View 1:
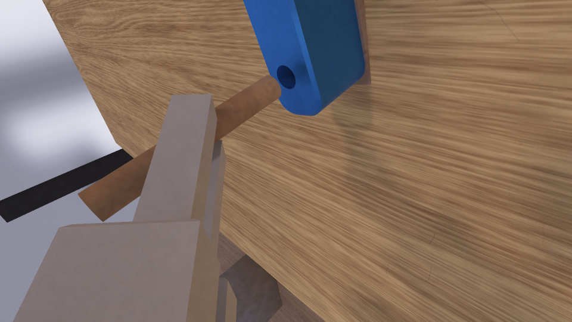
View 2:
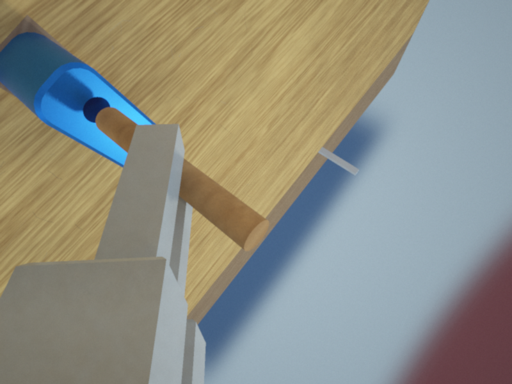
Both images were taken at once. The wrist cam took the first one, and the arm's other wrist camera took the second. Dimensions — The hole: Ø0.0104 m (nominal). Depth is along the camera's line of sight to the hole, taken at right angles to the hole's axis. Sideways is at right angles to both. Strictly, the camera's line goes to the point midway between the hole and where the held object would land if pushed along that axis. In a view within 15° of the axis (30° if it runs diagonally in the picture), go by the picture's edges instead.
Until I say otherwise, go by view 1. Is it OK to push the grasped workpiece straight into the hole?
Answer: Yes. It's lined up and straight, so guide it straight in.
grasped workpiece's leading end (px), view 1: (272, 87)
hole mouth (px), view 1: (286, 77)
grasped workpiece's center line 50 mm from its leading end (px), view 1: (162, 160)
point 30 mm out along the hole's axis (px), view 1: (231, 113)
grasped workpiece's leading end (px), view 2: (109, 120)
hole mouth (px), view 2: (97, 110)
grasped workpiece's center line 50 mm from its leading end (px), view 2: (200, 191)
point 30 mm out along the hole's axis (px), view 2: (144, 146)
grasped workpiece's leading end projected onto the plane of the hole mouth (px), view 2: (96, 110)
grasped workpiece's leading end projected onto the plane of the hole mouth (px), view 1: (286, 77)
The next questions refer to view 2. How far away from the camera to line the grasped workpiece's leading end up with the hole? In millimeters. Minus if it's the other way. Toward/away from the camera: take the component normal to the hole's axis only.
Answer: 0.1
